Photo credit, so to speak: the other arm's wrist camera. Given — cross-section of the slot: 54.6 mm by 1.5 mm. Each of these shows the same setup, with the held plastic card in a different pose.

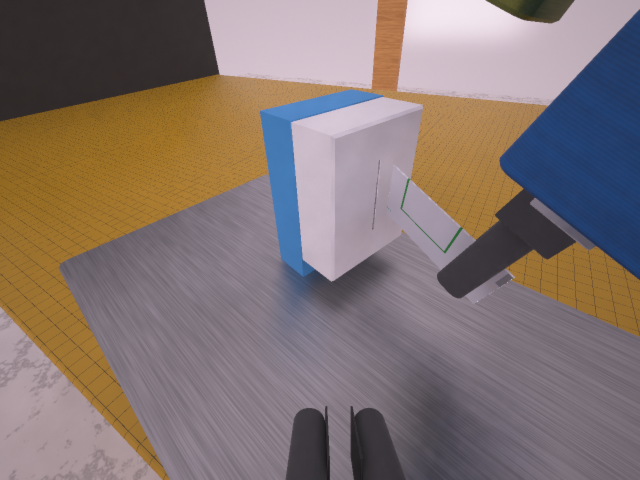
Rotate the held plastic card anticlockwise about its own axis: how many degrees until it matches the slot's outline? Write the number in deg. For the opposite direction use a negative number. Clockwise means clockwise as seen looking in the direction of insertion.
-21
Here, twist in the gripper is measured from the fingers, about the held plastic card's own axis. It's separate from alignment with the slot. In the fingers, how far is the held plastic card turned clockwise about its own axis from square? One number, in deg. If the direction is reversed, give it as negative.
-26
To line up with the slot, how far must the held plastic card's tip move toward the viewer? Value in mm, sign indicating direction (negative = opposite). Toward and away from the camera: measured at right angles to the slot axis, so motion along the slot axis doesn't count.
-1
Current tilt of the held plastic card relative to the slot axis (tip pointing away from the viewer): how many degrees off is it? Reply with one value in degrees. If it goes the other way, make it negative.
-7
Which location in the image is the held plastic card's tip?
(389, 191)
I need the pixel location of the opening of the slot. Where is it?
(376, 197)
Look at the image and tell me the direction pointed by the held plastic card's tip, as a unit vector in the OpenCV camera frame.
[-0.56, -0.72, 0.41]

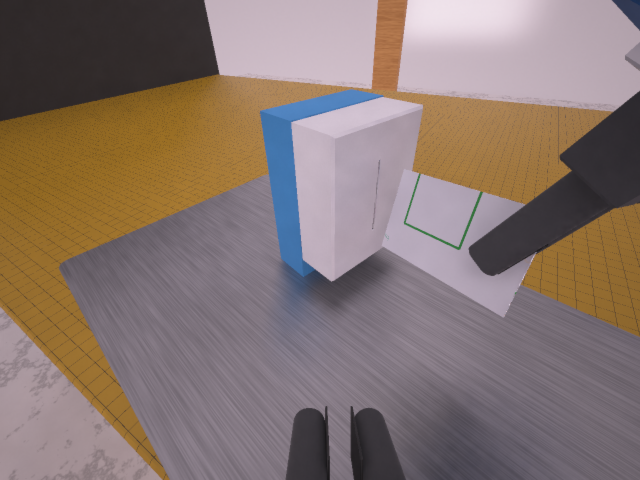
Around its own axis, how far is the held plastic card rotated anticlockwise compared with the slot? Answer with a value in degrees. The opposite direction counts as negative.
-20
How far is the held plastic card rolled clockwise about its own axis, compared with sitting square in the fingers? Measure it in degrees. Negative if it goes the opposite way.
+5
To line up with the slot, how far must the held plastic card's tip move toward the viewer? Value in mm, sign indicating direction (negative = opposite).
+2
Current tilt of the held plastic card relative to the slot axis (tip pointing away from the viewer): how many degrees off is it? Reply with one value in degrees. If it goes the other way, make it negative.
+11
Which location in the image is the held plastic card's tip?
(392, 209)
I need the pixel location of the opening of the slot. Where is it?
(376, 197)
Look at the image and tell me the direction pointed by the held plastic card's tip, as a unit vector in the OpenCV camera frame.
[-0.54, -0.40, 0.74]

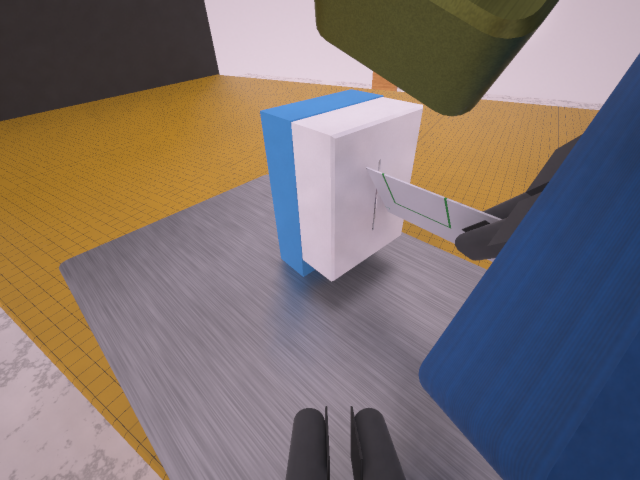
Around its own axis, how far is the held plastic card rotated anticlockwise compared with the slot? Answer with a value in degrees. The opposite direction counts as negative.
+33
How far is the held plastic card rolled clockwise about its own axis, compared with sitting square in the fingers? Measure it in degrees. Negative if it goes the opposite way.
0
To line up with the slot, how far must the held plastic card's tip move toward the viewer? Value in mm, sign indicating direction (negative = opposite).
-3
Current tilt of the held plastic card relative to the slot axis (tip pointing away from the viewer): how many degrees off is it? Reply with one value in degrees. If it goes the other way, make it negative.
-1
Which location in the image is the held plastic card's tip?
(378, 191)
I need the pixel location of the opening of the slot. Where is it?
(376, 197)
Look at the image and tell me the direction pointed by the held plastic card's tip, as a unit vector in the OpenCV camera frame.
[-0.67, -0.44, 0.59]

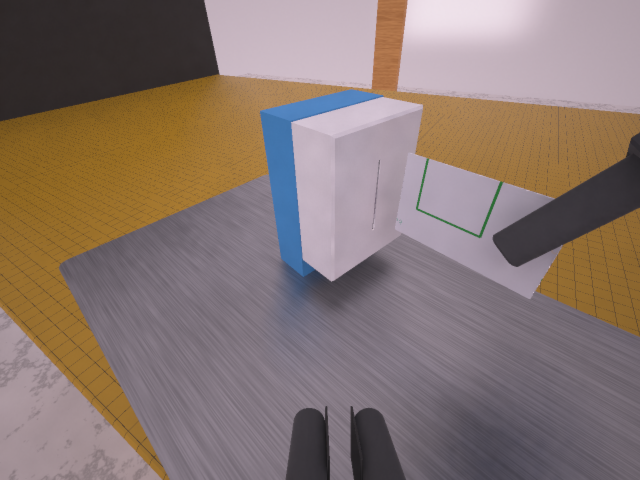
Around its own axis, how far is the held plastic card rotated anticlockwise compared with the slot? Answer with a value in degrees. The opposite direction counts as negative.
-2
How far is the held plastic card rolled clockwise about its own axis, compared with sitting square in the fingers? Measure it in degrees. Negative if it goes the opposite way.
-21
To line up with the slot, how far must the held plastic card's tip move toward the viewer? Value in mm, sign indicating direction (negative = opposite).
-6
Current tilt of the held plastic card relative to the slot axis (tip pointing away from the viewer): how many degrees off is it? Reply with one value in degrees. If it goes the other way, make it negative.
0
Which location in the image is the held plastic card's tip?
(401, 193)
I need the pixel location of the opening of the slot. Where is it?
(376, 197)
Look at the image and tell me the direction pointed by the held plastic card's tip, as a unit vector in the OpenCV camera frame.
[-0.66, -0.45, 0.60]

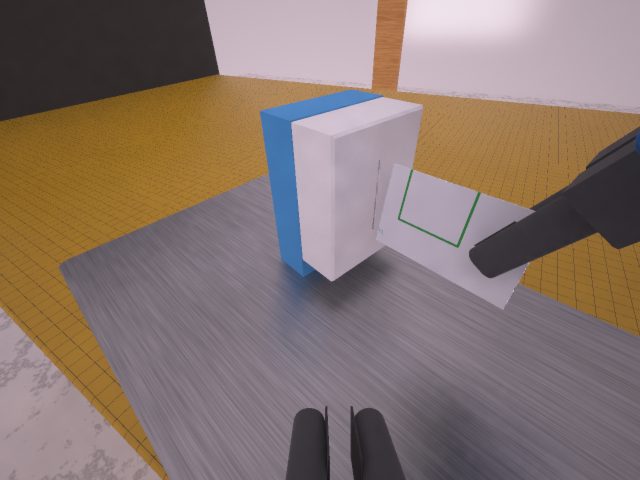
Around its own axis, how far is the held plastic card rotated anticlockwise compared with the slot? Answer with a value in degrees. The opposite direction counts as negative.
-11
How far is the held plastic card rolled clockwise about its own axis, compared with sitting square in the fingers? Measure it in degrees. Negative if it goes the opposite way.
+11
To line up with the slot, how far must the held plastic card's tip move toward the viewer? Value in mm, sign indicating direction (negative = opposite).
-6
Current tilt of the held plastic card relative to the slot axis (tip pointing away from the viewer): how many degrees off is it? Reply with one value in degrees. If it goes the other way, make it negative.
0
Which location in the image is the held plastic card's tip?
(384, 204)
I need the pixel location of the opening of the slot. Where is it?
(376, 197)
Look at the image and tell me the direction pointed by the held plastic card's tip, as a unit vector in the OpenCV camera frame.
[-0.67, -0.43, 0.60]

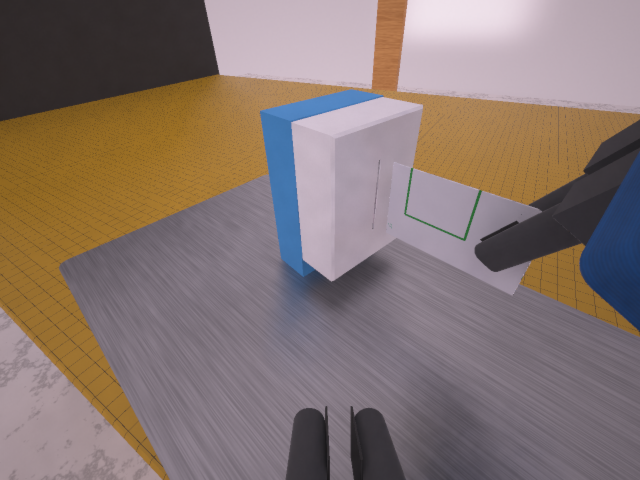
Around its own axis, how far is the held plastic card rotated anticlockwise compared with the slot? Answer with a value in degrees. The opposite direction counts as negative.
+2
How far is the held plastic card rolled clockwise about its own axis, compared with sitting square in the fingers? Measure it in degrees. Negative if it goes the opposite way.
+12
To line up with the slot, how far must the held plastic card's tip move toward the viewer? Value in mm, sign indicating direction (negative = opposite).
-2
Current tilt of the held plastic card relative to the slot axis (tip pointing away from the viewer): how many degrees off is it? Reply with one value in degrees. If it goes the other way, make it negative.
-2
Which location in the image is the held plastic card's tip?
(389, 200)
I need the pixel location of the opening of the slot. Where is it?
(376, 197)
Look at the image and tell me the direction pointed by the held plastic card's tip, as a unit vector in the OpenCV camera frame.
[-0.69, -0.43, 0.58]

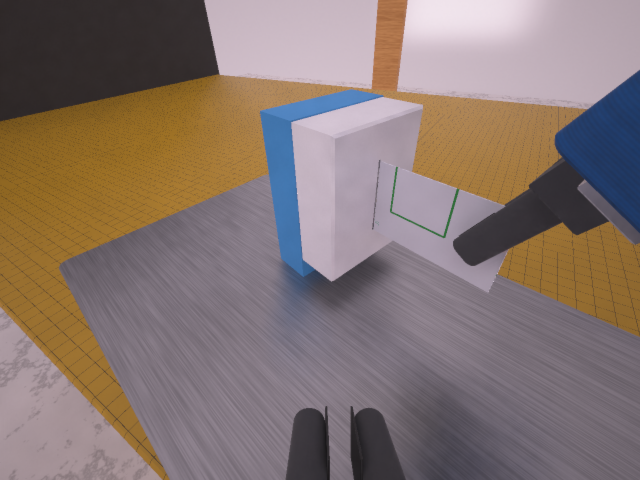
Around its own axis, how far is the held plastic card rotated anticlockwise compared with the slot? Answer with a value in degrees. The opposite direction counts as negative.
0
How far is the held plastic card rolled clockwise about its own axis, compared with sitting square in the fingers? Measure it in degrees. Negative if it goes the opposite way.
0
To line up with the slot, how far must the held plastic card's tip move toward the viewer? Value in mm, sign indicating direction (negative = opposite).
0
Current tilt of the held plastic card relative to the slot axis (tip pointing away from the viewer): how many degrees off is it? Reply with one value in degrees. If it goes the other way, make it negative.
0
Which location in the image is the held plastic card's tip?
(376, 198)
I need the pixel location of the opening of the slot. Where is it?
(376, 197)
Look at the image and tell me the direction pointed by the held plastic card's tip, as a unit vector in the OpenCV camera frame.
[-0.66, -0.44, 0.60]

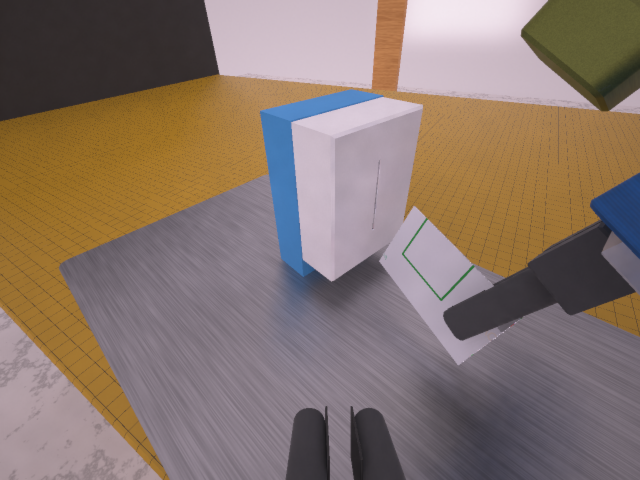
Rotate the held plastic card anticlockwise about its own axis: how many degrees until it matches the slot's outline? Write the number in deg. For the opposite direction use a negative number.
+13
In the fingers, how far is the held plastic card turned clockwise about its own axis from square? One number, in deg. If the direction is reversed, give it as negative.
-8
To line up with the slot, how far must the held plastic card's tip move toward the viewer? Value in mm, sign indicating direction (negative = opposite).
+16
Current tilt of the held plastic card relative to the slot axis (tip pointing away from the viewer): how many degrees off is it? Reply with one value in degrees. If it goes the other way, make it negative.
+4
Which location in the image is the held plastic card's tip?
(395, 235)
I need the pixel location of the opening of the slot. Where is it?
(376, 197)
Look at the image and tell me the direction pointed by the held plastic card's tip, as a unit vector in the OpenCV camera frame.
[-0.44, -0.69, 0.57]
